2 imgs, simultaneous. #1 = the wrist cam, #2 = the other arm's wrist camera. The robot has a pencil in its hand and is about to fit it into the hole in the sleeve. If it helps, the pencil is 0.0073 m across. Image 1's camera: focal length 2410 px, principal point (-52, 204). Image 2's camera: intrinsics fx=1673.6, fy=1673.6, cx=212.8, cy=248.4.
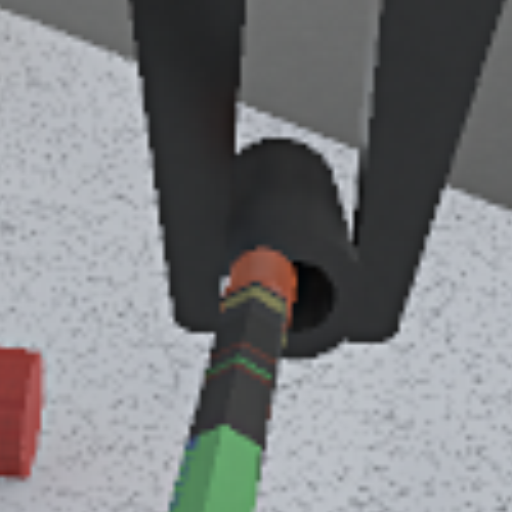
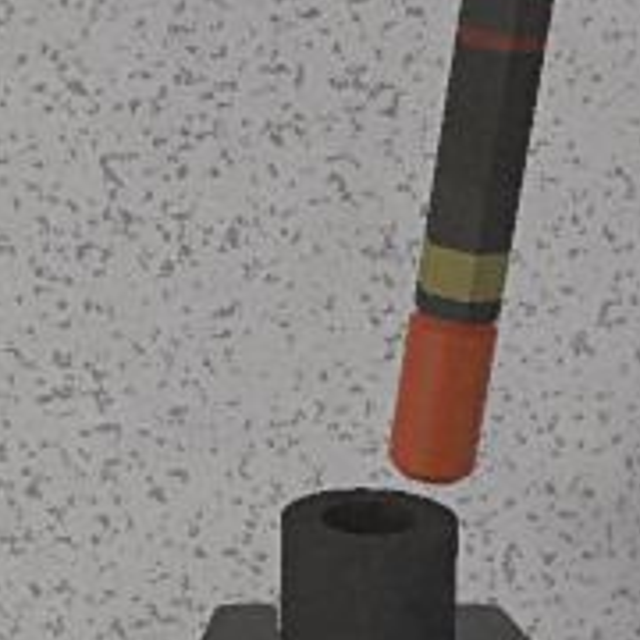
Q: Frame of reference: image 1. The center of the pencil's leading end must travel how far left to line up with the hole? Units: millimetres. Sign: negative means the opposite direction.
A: -3.4

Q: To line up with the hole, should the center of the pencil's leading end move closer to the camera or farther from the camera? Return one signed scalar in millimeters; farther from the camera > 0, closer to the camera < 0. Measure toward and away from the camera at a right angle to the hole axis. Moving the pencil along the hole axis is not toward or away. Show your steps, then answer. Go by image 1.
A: Image 1: leading end at (262, 278), hole at (297, 297)
Image 2: leading end at (429, 472), hole at (369, 517)
Let g be the gap along the axis, d the offset away from image 1's camera, and s the offset to the right in image 1
s ≈ -3.4 mm
In image 1 it looks -2.7 mm out along the axis: 0.35 g + 0.94 d + 0.02 s = -2.7
In image 2 it looks 3.9 mm out along the axis: 0.94 g + 0.33 d - 0.12 s = 3.9
Solving: g = 5.4 mm, d = -4.8 mm
Final answer: +4.8

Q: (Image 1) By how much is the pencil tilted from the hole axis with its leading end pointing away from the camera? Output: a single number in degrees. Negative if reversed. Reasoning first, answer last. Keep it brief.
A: Leading end at (262, 278)
50 mm back along its center line: (231, 425)
If it were straight, that would be at (294, 465)
The difference has a component of 48.2 px closer to the camera
At about 10.21 px/mm, that's 48.2 / 10.21 = 4.7 mm
Its back end leans asin(4.7 / 50) = 5° that way, so its leading end points farther from the camera
Final answer: +5

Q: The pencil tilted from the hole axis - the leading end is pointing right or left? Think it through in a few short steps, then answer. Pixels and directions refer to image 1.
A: Leading end at (262, 278)
50 mm back along its center line: (231, 425)
If it were straight, that would be at (294, 465)
The difference has a component of 54.6 px left
At about 11.14 px/mm, that's 54.6 / 11.14 = 4.9 mm
Its back end leans asin(4.9 / 50) = 6° that way, so its leading end points right
Final answer: Right
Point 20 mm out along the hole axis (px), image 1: (311, 362)
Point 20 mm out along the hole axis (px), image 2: (373, 290)
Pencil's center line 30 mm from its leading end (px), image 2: (487, 118)
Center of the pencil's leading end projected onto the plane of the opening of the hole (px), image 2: (427, 533)
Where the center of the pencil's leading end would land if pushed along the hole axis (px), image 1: (260, 262)

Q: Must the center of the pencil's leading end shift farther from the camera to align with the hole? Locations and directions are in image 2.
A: Yes
